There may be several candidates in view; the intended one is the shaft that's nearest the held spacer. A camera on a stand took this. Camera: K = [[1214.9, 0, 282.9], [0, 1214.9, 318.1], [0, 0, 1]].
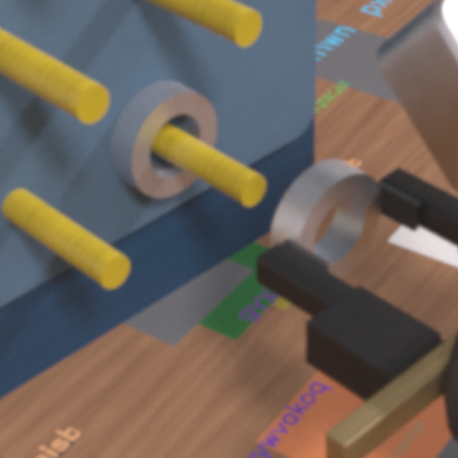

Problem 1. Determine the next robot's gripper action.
It's lined up and straight, so slide it straight on.

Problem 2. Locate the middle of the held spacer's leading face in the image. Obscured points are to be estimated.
[313, 216]

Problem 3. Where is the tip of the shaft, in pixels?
[253, 191]

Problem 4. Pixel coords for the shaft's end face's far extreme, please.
[262, 195]

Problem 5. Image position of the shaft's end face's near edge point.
[245, 185]

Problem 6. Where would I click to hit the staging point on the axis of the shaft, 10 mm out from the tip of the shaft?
[278, 205]

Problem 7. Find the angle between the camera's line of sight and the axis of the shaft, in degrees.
53°

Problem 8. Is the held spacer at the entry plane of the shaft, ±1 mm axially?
no

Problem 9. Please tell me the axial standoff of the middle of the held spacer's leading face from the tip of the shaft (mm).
23.5 mm

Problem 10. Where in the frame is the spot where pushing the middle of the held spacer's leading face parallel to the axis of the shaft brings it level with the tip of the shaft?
[253, 182]
